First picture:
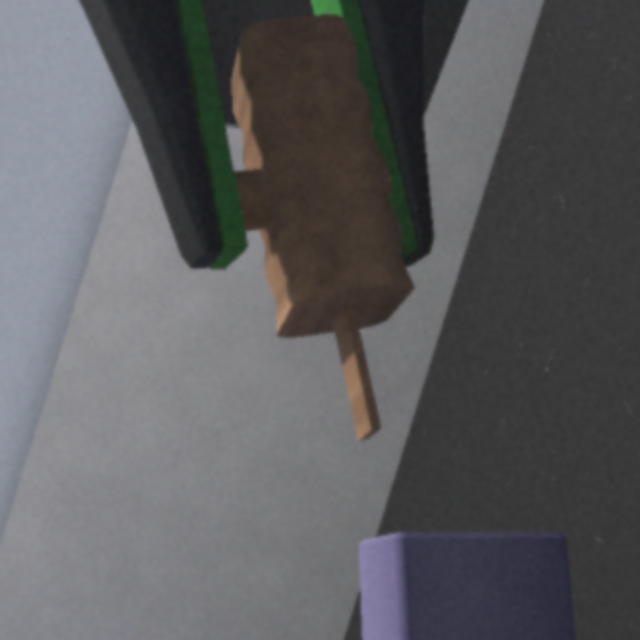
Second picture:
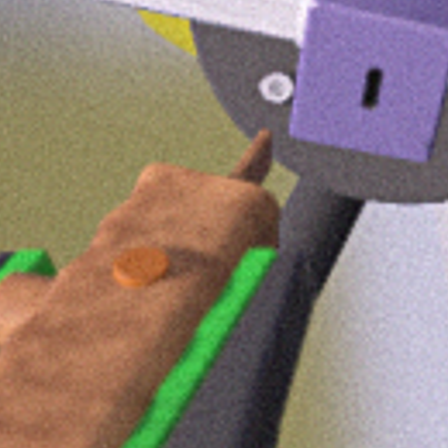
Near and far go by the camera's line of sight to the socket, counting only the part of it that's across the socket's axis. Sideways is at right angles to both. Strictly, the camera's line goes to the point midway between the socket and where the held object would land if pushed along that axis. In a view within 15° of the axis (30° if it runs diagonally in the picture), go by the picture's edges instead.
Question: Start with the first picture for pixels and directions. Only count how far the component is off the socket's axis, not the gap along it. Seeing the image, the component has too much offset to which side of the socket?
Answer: The left
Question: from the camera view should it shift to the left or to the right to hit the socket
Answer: to the right
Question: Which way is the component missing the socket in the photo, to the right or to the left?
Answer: It's missing it to the left.
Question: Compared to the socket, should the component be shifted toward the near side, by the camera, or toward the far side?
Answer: Toward the far side, 4 mm.
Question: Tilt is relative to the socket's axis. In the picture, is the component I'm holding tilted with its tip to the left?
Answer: No
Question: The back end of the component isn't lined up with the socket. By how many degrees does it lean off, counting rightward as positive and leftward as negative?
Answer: -9°
